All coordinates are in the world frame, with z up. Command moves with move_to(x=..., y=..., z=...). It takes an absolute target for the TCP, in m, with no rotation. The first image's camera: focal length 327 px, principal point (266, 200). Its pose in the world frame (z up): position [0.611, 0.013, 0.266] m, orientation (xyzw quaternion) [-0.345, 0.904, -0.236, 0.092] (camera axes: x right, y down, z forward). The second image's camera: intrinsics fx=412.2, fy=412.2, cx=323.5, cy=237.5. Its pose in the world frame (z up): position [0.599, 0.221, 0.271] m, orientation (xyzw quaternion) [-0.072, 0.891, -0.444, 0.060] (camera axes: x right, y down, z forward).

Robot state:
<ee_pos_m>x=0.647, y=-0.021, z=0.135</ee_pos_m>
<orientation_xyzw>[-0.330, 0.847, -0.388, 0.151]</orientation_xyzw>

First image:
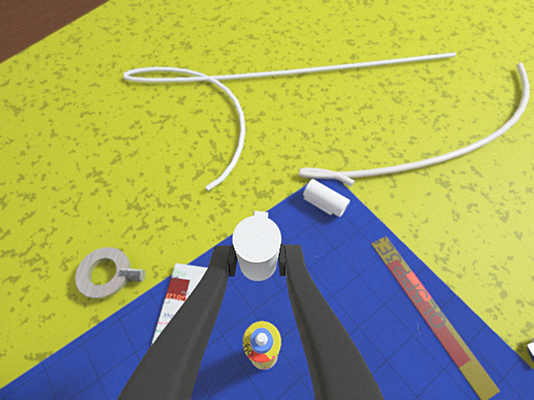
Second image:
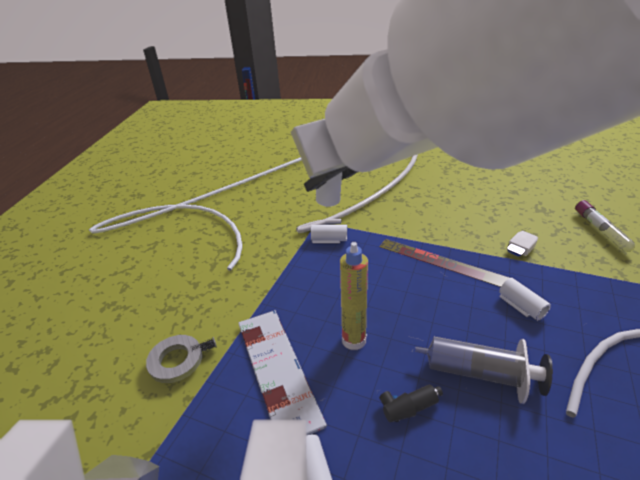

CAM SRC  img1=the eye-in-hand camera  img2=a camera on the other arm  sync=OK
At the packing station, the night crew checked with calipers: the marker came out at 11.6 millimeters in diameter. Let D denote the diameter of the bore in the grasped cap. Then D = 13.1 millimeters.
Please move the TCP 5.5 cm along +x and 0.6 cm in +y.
move_to(x=0.702, y=-0.015, z=0.135)

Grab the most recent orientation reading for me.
[-0.330, 0.847, -0.388, 0.151]
